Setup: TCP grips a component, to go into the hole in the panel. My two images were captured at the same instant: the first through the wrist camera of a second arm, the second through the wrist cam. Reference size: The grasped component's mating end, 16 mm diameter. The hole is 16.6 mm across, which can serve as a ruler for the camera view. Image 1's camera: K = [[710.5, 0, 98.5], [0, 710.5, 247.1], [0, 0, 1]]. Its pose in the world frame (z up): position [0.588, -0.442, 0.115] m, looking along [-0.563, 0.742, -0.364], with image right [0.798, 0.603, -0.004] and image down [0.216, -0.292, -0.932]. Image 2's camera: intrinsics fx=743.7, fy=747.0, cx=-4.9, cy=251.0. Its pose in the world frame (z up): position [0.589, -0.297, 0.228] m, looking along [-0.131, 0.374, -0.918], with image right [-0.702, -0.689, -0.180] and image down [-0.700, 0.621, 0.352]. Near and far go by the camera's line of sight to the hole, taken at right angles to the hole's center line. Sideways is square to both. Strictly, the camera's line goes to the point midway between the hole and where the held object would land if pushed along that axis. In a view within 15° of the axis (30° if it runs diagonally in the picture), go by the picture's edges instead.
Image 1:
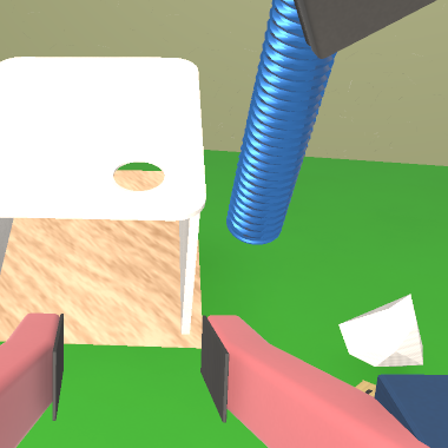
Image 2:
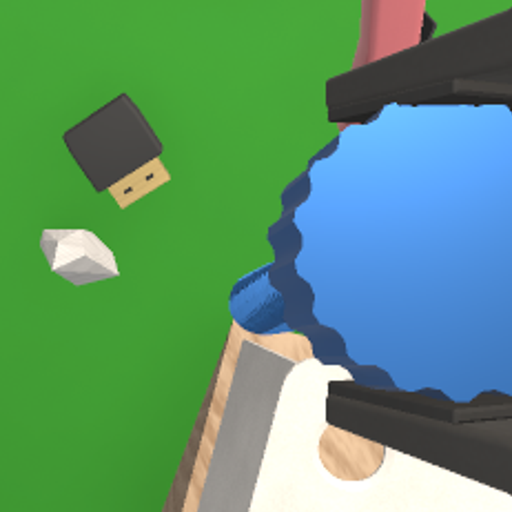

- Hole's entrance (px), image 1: [139, 172]
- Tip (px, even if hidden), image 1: [253, 224]
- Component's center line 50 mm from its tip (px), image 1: [291, 80]
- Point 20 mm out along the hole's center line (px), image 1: [139, 119]
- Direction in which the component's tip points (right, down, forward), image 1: [0.00, 0.63, 0.78]
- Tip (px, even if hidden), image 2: [259, 303]
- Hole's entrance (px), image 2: [353, 450]
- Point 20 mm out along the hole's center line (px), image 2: [386, 473]
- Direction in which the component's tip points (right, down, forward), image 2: [0.10, 0.15, 0.98]
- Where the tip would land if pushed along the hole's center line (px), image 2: [254, 302]
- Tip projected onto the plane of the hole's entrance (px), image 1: [251, 238]
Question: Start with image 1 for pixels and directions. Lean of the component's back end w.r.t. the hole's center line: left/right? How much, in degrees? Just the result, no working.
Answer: Right, 3 degrees
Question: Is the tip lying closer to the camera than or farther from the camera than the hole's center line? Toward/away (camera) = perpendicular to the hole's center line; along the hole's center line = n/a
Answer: Closer
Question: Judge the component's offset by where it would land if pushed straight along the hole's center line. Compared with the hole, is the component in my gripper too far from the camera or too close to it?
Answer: It's too close to the camera.
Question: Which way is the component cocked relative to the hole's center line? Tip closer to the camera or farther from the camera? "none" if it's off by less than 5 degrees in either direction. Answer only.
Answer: Farther
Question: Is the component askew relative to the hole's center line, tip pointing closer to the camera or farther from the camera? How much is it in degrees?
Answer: Farther, 7 degrees
